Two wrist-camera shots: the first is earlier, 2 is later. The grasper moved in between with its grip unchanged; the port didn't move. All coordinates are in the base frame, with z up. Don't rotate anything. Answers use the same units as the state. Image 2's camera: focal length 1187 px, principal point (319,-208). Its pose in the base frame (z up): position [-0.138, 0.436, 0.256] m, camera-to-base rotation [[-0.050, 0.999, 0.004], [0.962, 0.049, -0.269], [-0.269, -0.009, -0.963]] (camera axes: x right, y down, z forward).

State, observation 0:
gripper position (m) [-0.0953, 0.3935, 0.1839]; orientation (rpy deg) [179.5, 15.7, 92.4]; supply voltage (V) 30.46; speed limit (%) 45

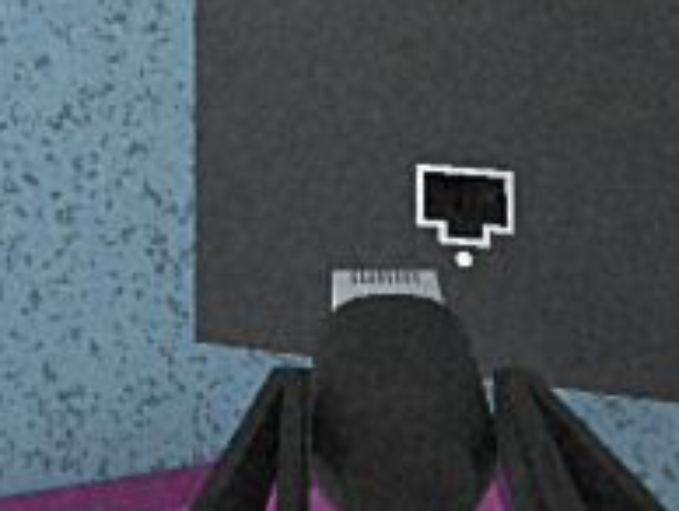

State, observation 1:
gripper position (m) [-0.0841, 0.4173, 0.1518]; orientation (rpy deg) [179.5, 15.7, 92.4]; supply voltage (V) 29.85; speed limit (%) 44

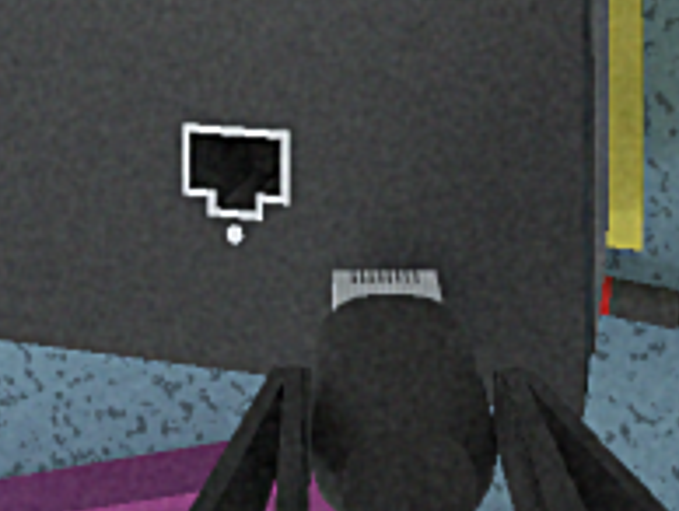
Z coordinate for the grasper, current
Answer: 0.1518
